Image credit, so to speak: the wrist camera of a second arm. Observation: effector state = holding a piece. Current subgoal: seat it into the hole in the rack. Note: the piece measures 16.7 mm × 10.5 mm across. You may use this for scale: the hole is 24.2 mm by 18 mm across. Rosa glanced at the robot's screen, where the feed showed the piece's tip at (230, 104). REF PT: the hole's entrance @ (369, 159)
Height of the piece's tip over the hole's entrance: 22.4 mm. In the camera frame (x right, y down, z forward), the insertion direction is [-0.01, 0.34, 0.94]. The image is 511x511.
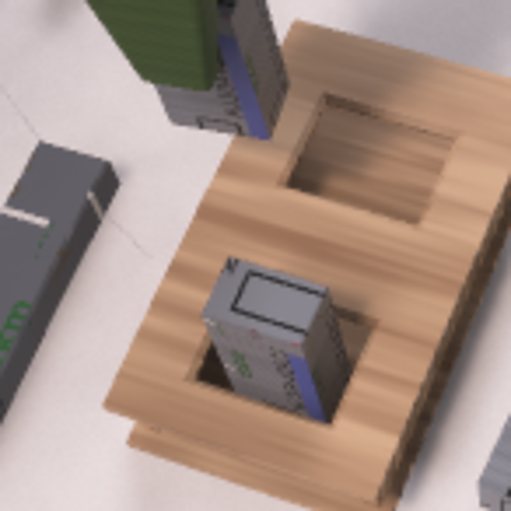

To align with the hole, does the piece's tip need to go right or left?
Right
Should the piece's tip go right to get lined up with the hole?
Yes
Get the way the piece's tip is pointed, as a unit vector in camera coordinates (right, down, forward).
[0.00, 0.30, 0.95]
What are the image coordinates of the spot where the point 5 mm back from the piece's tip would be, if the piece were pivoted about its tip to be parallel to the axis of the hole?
(225, 87)
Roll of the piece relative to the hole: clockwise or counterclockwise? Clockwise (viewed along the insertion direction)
Counterclockwise
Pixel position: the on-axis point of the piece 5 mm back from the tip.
(224, 88)
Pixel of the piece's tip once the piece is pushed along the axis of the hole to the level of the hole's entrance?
(253, 177)
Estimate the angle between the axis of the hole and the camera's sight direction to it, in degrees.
31.9°
